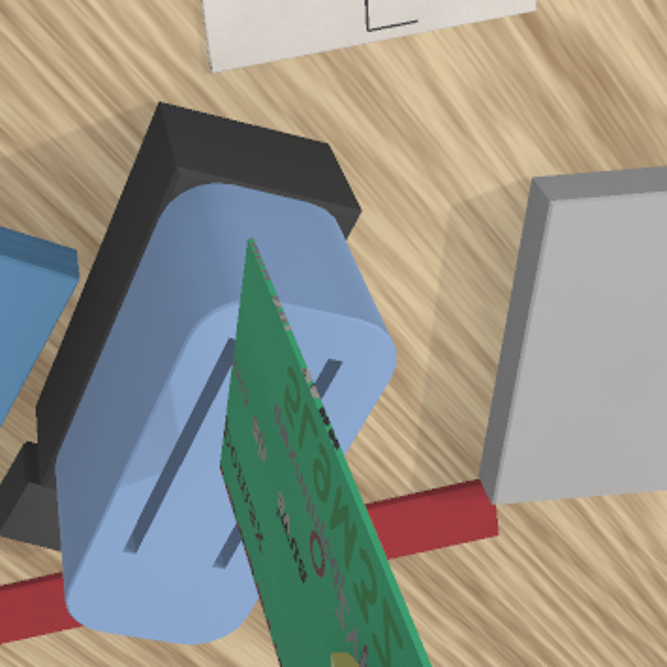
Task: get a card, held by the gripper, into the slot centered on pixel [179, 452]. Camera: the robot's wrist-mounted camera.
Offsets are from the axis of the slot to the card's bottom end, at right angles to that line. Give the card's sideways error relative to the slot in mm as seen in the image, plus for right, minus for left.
+13.0 mm
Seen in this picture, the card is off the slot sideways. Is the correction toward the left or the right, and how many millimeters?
Toward the left, 13.0 mm
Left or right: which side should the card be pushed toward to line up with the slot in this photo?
left
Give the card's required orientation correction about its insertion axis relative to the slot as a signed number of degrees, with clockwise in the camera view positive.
18°
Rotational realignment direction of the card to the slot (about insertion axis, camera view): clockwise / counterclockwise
clockwise
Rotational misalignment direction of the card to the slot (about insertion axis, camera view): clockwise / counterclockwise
counterclockwise
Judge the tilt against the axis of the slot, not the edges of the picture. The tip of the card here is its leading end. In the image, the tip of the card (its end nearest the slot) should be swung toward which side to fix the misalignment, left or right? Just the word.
right
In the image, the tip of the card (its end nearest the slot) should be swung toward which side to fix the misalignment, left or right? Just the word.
right
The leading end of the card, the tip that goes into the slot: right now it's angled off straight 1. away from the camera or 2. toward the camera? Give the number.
2
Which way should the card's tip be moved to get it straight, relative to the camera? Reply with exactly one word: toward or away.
away
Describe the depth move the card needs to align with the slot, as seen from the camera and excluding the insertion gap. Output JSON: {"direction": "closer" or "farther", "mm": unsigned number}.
{"direction": "farther", "mm": 24.6}
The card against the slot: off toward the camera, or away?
toward the camera
